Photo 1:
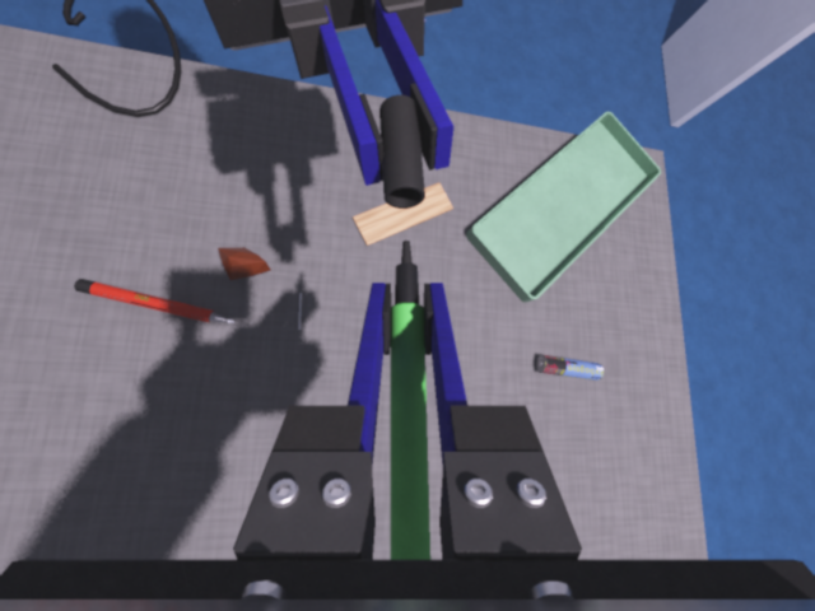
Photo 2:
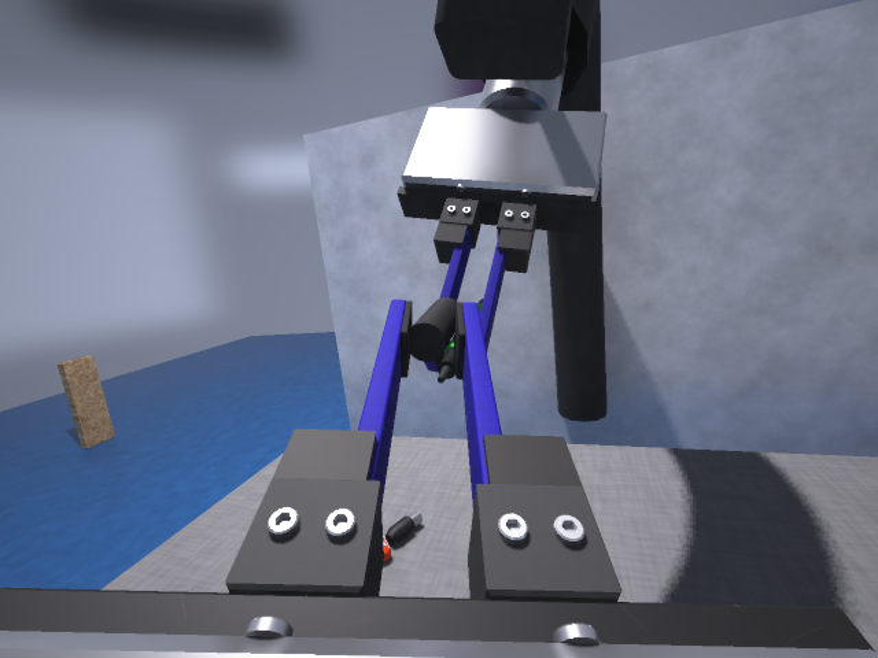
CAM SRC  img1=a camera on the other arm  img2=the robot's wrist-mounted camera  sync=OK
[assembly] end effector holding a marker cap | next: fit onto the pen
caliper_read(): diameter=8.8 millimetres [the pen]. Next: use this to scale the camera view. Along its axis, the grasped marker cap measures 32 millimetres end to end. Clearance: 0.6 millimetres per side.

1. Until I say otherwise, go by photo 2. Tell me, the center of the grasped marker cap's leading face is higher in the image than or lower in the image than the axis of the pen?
Higher
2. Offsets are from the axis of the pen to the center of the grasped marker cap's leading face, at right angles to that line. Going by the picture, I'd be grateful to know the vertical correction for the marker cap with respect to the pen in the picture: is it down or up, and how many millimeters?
Down, 27.7 mm
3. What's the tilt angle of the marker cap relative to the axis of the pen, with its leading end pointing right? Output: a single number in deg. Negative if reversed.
-3
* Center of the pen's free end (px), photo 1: (406, 241)
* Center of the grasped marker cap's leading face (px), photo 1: (404, 198)
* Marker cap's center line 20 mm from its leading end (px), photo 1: (400, 141)
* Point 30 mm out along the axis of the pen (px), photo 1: (405, 171)
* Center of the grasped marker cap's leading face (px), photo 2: (446, 313)
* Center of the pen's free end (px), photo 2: (440, 380)
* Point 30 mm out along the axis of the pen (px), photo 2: (416, 419)
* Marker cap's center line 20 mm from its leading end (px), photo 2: (434, 330)
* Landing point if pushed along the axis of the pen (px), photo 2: (447, 312)
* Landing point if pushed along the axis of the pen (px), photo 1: (404, 199)
